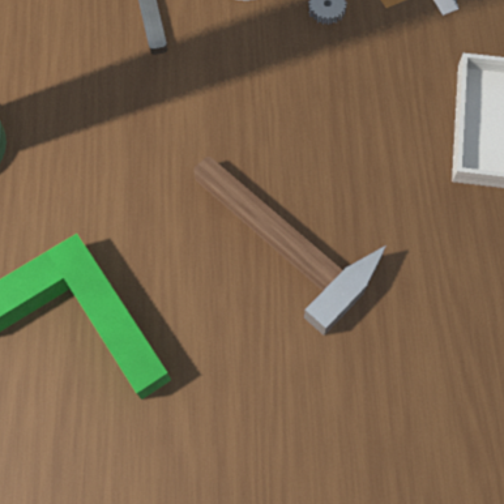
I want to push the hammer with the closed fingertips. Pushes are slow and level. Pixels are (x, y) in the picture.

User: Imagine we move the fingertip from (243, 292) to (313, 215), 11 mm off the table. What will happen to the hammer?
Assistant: It slides, and turns clockwise by about 35° (seen from above).
